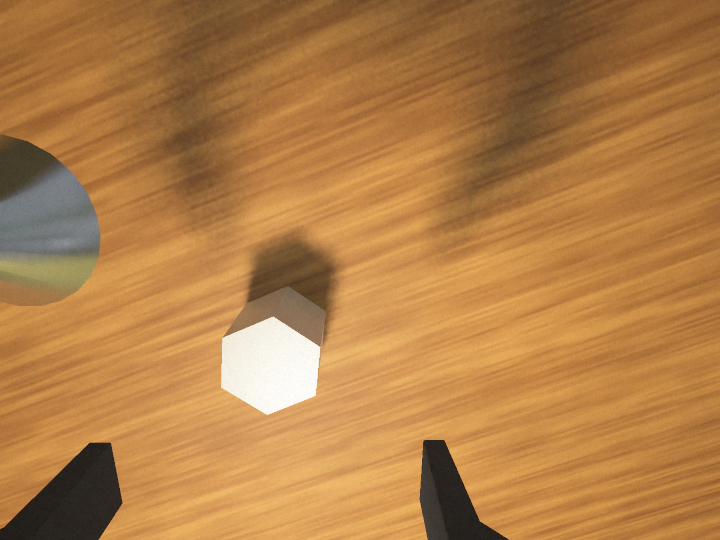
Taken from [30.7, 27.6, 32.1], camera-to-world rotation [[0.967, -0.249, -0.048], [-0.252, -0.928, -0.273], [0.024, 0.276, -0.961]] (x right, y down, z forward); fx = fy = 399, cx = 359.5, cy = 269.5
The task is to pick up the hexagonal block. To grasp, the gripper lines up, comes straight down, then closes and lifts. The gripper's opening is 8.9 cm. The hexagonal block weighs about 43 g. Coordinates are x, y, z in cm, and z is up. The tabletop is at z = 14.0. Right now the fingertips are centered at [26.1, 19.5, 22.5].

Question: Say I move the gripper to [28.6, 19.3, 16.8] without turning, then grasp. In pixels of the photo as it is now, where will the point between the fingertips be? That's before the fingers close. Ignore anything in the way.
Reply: [352, 362]

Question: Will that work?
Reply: No.

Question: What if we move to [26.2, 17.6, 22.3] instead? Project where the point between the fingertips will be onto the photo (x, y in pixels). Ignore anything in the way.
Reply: [292, 515]

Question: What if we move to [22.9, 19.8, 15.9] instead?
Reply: [229, 372]
